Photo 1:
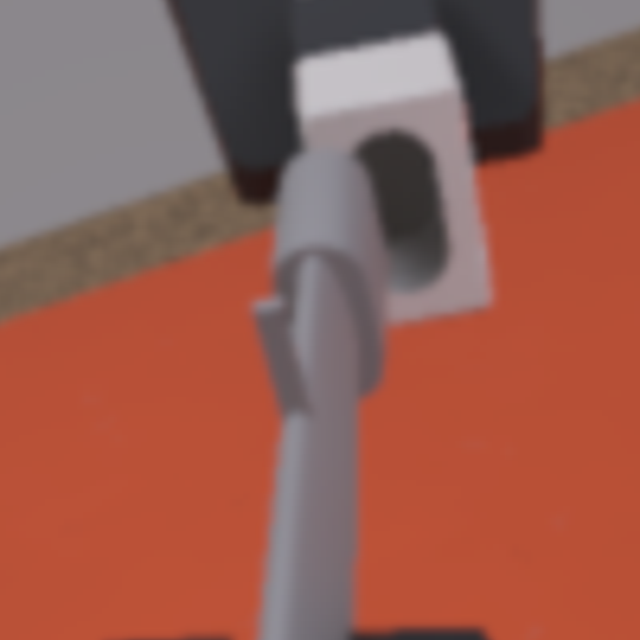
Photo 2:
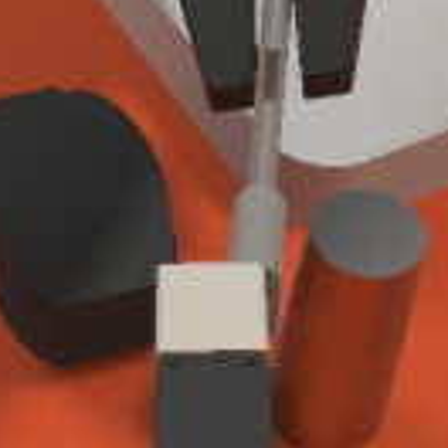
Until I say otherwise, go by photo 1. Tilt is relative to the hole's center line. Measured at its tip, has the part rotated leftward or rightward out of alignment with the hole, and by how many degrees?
Rightward, 5°
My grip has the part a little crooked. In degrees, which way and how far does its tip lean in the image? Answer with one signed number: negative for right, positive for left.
-5°
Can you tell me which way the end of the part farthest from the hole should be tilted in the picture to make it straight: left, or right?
Right
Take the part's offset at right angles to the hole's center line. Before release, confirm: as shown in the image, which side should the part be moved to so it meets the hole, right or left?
Right
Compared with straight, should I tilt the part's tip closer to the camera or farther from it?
Farther from the camera.
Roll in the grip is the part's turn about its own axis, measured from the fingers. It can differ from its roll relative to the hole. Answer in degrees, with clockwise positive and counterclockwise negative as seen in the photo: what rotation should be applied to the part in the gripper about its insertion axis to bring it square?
+11°
